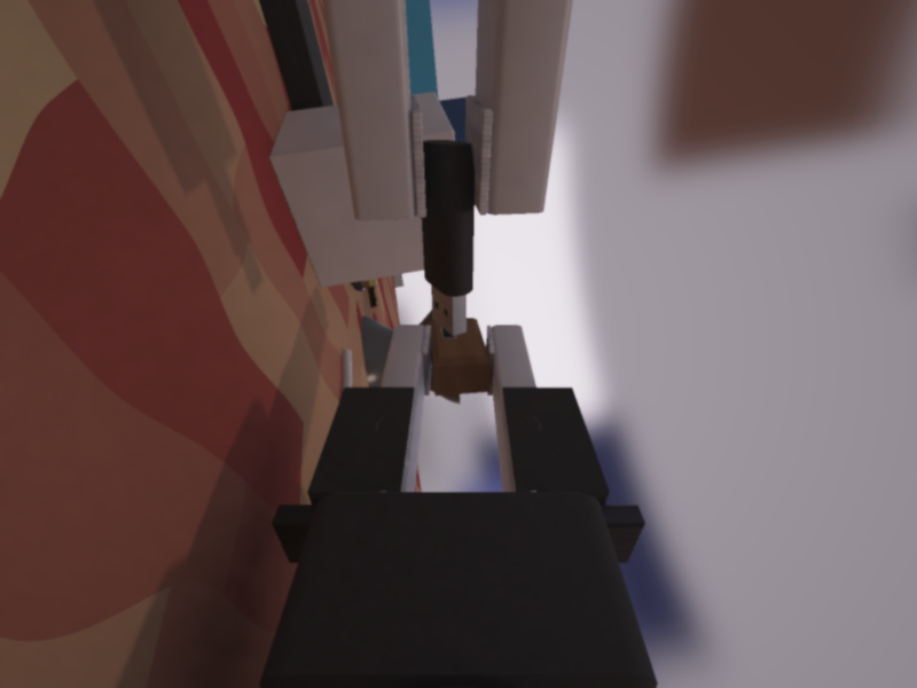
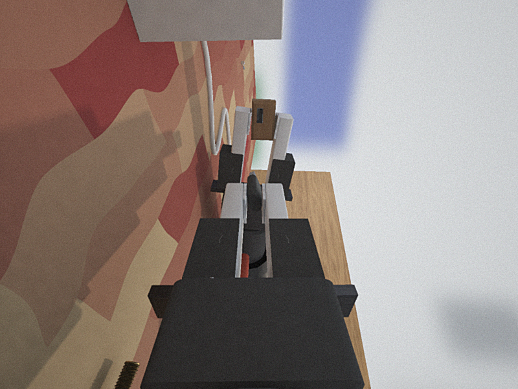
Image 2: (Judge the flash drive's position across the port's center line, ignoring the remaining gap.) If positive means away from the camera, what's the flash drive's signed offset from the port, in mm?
+47.8 mm
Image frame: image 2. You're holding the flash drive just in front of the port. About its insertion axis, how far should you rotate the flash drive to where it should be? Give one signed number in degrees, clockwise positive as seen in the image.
+24°
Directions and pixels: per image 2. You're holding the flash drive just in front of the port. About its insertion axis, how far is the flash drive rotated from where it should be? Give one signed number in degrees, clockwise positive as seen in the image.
-24°
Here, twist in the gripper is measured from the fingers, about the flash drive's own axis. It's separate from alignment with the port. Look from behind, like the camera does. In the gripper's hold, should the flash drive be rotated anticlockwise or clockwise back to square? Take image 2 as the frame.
It should be rotated clockwise by 22 degrees.
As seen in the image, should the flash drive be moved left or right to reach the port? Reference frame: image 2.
Right
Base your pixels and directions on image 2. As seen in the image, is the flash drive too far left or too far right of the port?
Too far left
